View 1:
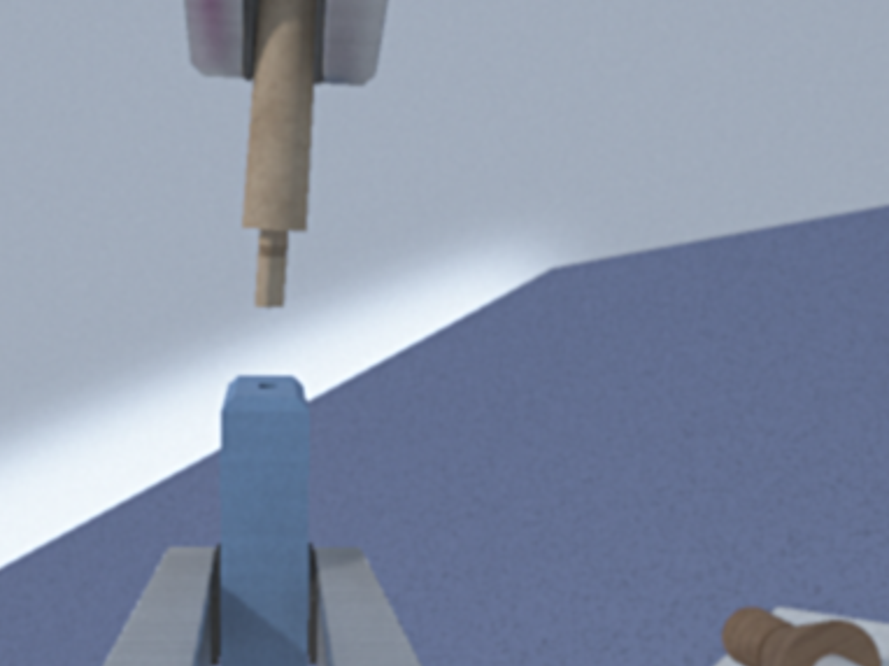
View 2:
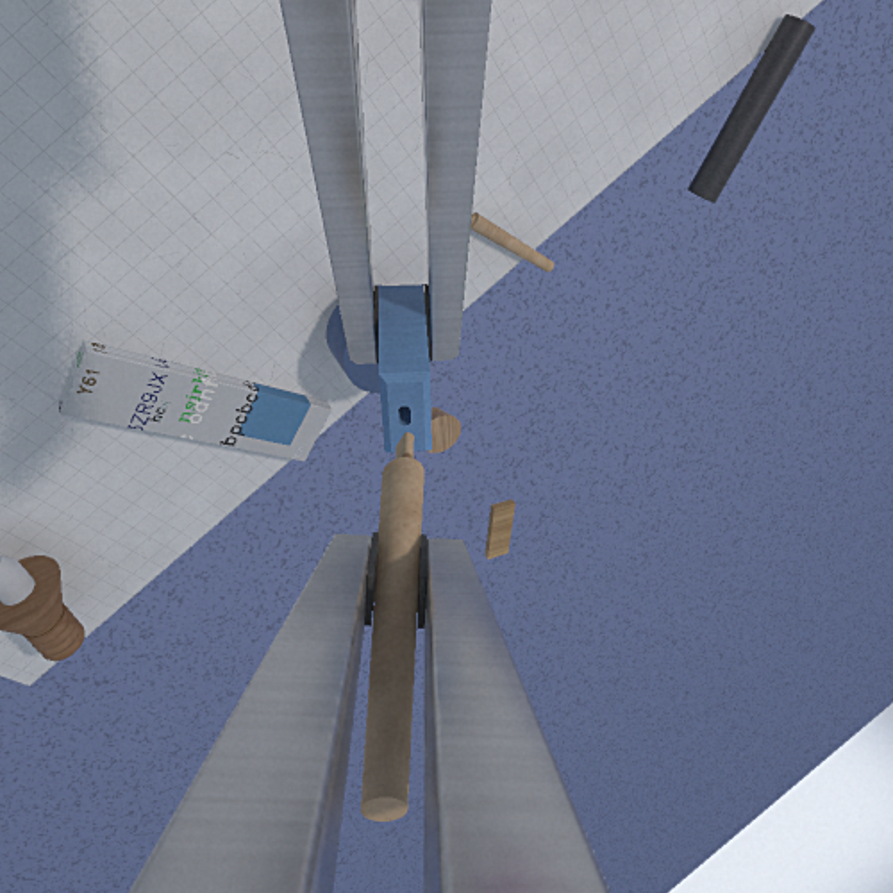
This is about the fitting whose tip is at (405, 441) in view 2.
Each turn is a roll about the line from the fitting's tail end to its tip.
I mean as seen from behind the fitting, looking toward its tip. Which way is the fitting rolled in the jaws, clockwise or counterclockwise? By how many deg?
clockwise, 24 degrees

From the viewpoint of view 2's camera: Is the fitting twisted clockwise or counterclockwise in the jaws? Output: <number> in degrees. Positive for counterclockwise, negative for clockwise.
-24

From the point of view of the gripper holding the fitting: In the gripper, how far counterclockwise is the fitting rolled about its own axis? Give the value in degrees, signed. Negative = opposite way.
-24

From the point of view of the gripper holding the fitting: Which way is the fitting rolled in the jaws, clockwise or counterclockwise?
clockwise
